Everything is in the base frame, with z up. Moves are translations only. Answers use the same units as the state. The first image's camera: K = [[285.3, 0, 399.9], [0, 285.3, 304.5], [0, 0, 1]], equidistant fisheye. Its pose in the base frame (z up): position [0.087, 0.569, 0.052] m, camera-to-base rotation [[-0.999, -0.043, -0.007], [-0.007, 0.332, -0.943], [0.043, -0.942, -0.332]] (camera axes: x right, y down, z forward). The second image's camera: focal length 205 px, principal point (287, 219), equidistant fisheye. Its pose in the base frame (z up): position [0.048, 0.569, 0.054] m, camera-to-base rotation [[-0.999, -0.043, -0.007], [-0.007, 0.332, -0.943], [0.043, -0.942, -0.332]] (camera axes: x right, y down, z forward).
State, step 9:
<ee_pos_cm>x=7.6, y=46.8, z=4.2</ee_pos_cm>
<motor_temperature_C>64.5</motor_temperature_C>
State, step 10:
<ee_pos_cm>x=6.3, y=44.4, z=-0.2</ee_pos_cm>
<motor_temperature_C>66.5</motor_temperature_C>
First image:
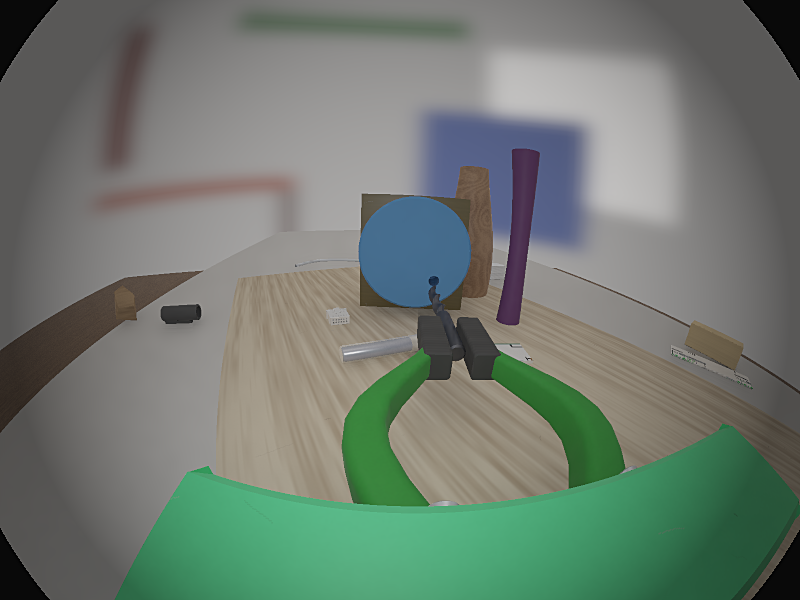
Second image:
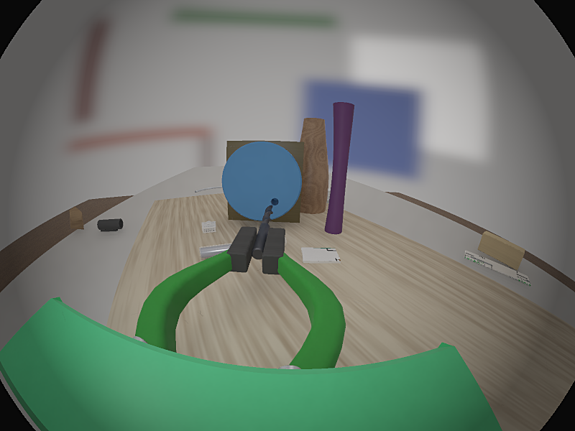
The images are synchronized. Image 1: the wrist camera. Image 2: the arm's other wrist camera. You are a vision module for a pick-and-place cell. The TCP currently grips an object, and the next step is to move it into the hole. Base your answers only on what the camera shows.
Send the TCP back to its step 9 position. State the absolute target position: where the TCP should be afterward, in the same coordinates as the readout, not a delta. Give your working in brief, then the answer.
Now at x=6.3, y=44.4, z=-0.2
Move by x=1.3, y=2.4, z=4.4
x: 6.3 + 1.3 = 7.6
y: 44.4 + 2.4 = 46.8
z: -0.2 + 4.4 = 4.2
Answer: x=7.6, y=46.8, z=4.2
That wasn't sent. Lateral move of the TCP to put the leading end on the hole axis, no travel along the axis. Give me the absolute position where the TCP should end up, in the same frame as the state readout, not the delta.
x=6.0, y=44.4, z=-0.1
